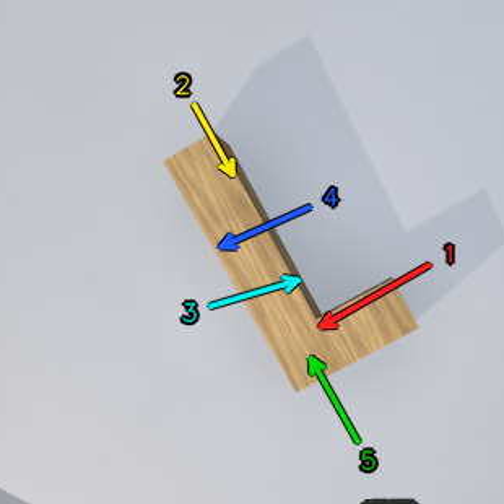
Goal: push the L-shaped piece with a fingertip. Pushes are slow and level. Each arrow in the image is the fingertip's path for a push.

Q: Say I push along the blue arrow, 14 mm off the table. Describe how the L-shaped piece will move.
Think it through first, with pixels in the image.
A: The push goes from (309, 207) to (221, 246).
In the image, it goes mostly left.
The center of mass is at (290, 282).
The push's line passes above the center of mass.
Pushing left, above the center of mass, turns it counterclockwise.
Answer: It slides, and turns counterclockwise by about 35° (seen from above).
